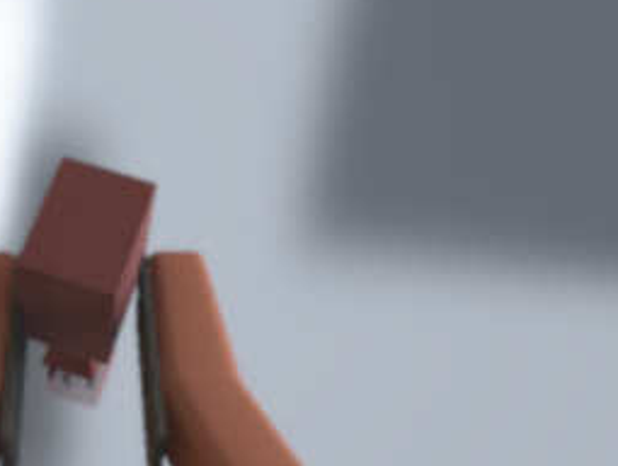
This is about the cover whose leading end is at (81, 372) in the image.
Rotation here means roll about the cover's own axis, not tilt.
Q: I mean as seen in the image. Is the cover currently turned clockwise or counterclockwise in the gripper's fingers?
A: Clockwise
